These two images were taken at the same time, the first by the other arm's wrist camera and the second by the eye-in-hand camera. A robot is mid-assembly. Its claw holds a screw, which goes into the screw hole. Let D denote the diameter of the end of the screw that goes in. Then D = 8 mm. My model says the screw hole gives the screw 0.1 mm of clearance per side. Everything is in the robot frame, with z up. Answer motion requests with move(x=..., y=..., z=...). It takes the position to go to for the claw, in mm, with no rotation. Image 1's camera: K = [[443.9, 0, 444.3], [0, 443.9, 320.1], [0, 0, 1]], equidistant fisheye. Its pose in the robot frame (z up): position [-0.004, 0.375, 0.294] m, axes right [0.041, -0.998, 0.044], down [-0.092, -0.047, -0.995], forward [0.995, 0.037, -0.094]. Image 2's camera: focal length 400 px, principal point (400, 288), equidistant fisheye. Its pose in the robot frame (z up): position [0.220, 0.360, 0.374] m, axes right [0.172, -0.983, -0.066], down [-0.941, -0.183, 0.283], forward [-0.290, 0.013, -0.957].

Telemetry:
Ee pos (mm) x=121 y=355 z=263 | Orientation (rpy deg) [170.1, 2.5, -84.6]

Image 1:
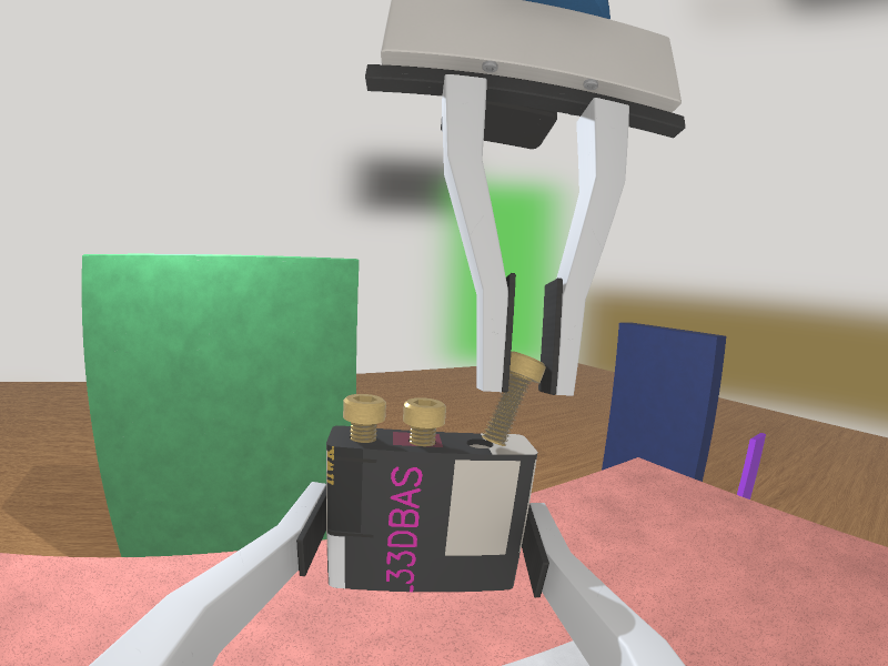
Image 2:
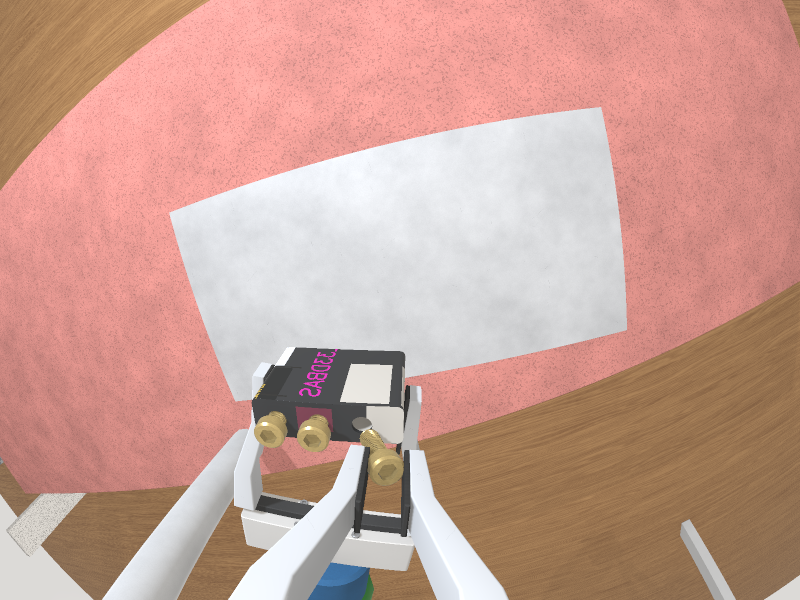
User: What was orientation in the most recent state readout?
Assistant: [170.1, 2.5, -84.6]
